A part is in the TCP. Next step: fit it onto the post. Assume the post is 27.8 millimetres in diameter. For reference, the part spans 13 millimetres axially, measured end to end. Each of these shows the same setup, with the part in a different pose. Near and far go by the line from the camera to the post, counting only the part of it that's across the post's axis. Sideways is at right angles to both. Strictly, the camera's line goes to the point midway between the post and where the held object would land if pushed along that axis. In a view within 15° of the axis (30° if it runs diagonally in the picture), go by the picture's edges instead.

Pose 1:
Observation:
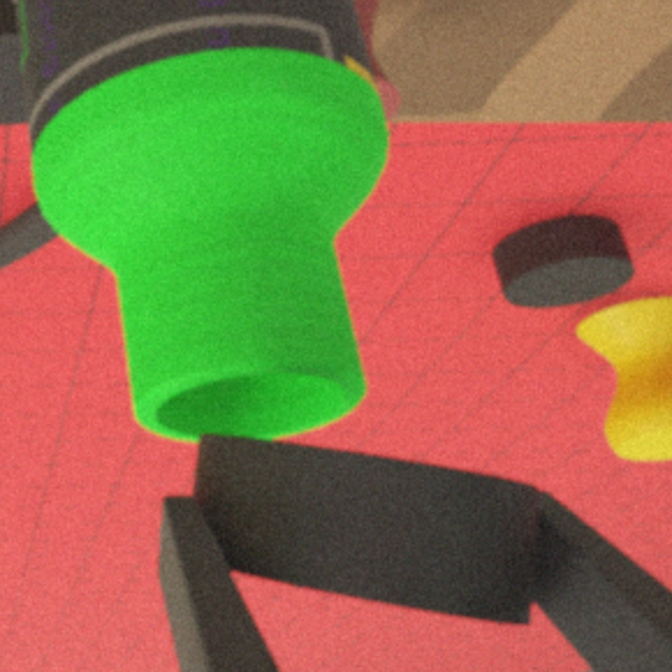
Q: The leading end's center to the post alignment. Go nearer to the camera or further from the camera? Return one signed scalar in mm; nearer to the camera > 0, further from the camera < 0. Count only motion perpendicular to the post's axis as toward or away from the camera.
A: -16.5
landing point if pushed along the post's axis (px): (335, 345)

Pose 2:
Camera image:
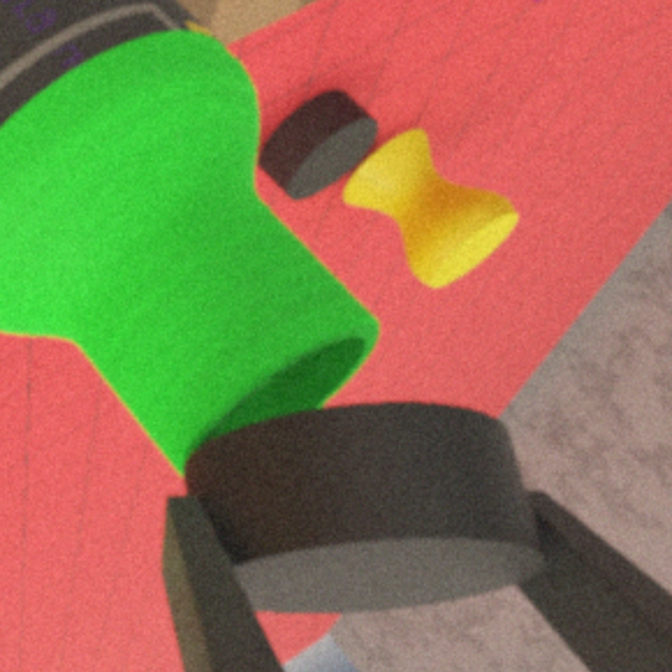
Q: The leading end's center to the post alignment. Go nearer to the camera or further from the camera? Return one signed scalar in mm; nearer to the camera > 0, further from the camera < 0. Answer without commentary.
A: -2.1
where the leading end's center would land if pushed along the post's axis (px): (287, 395)

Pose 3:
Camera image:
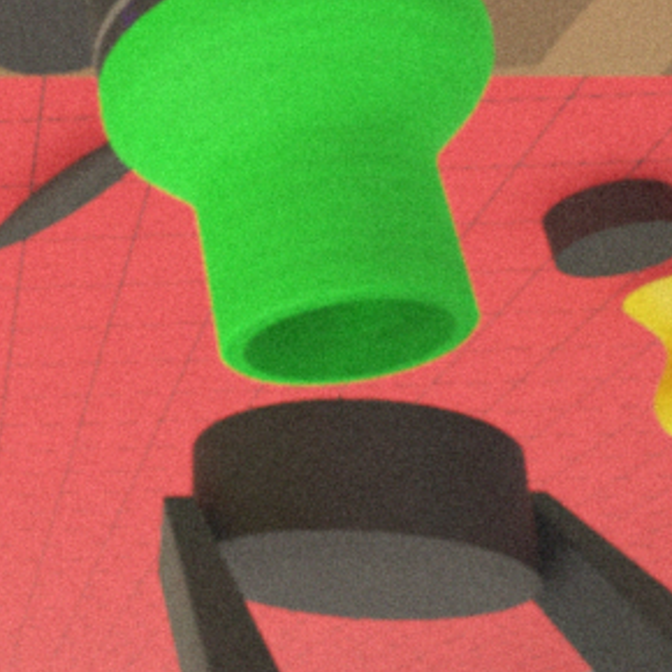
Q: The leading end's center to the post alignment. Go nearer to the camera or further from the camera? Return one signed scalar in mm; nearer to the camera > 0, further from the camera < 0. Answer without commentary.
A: -1.4
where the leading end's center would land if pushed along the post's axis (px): (326, 340)

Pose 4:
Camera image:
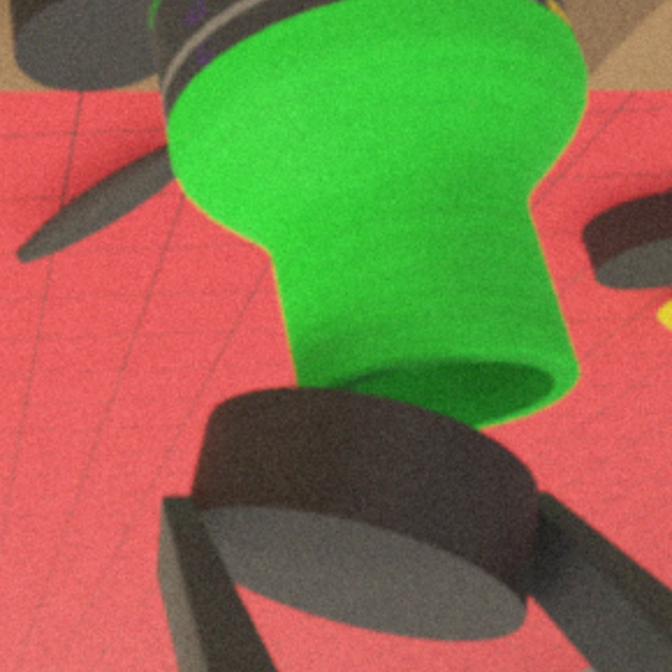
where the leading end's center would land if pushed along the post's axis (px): (351, 406)

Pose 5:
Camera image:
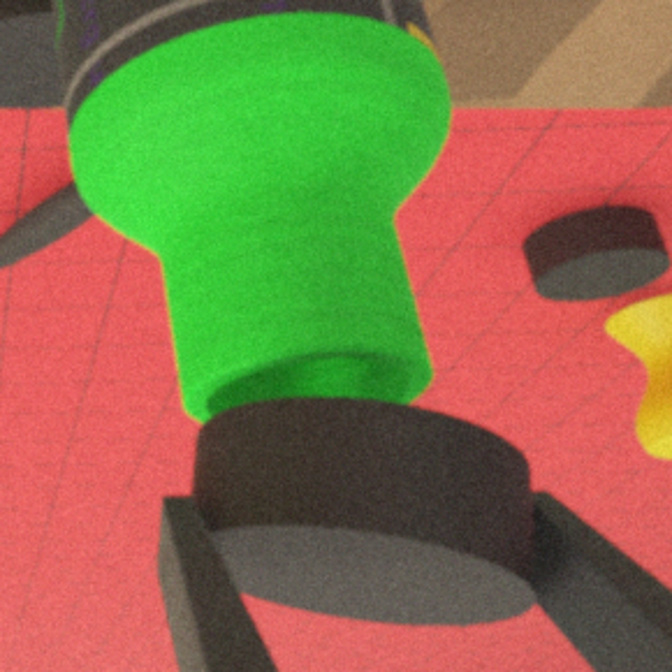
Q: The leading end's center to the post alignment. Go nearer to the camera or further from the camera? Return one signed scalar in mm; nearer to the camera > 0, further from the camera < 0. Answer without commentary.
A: -6.6
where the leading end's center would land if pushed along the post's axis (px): (336, 371)

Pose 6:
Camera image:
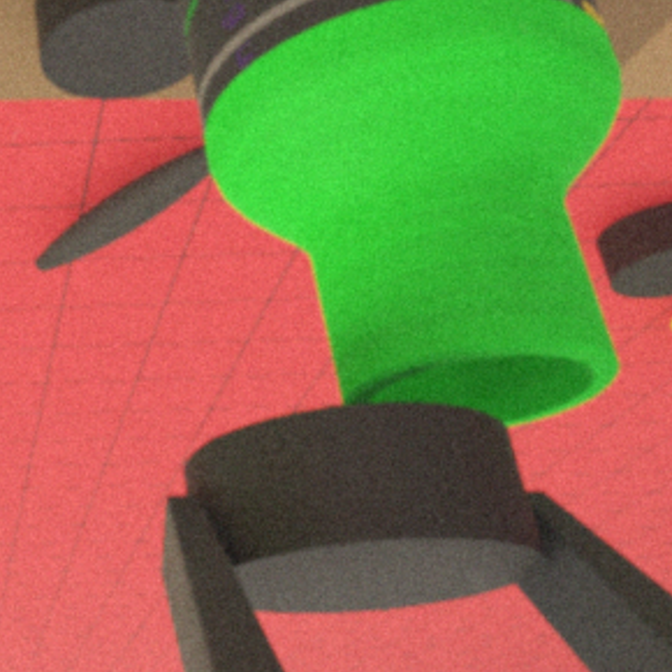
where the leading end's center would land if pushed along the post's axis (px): (327, 396)

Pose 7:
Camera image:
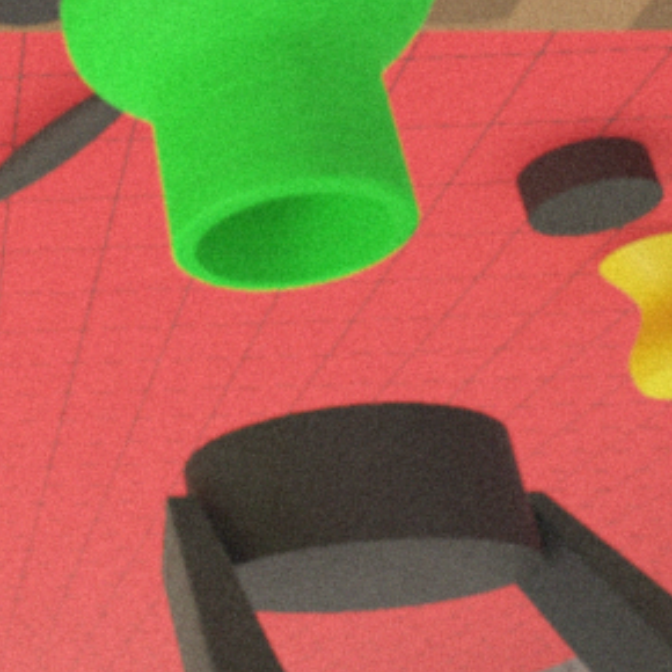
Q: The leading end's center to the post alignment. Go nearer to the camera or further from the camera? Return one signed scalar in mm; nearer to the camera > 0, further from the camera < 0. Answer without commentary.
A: 0.0
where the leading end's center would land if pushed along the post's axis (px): (294, 241)

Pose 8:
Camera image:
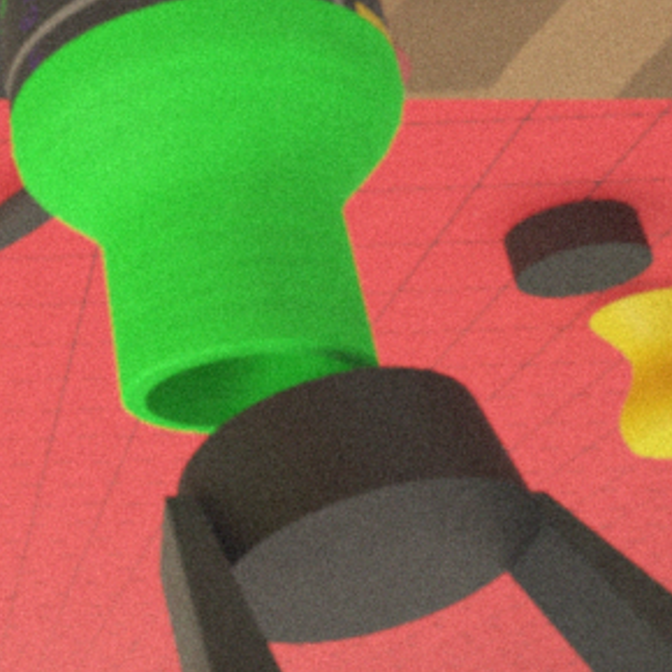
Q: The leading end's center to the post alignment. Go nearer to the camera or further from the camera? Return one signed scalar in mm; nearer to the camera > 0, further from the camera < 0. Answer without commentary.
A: +3.0
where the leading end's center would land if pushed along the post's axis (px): (311, 394)
